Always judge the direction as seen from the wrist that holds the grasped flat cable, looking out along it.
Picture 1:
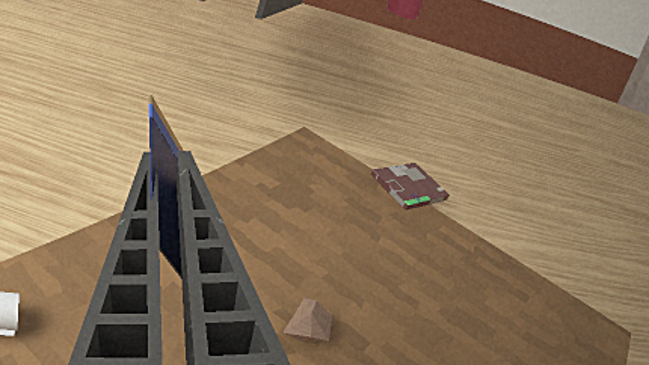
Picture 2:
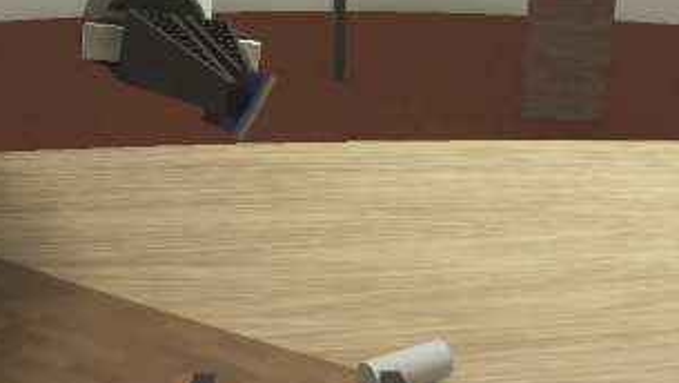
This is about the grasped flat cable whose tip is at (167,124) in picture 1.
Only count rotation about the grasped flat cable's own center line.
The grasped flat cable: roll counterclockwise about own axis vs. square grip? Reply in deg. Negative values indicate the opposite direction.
24
